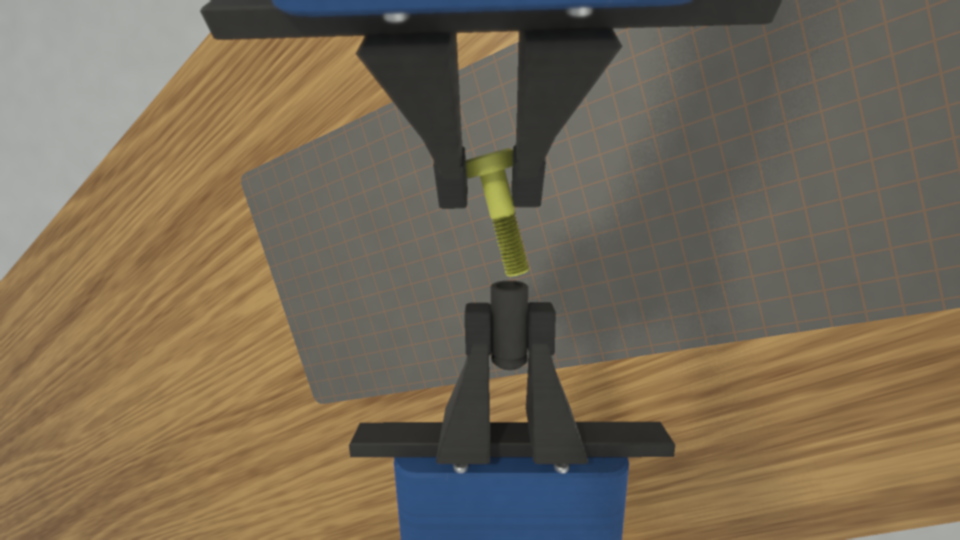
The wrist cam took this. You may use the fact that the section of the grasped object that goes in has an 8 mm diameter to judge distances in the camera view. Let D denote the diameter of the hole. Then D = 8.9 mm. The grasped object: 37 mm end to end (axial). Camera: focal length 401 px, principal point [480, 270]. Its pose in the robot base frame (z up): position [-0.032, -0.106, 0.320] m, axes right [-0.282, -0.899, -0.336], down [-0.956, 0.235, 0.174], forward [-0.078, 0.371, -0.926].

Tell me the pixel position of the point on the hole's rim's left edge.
[495, 285]

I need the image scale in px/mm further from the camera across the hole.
0.9

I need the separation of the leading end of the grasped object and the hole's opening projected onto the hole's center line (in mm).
5

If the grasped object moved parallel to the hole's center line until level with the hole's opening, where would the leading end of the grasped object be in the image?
[517, 287]

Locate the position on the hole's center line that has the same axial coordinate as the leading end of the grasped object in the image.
[509, 270]

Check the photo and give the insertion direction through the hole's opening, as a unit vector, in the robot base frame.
[-0.95, 0.31, -0.09]

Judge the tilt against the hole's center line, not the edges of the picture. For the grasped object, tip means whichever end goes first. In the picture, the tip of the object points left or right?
right

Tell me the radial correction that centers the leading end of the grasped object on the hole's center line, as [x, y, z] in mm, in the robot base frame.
[1.1, 3.0, -1.4]

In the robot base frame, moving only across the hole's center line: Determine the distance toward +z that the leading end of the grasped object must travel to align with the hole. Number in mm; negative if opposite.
-1

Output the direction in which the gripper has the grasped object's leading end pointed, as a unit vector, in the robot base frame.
[-0.99, 0.07, -0.15]
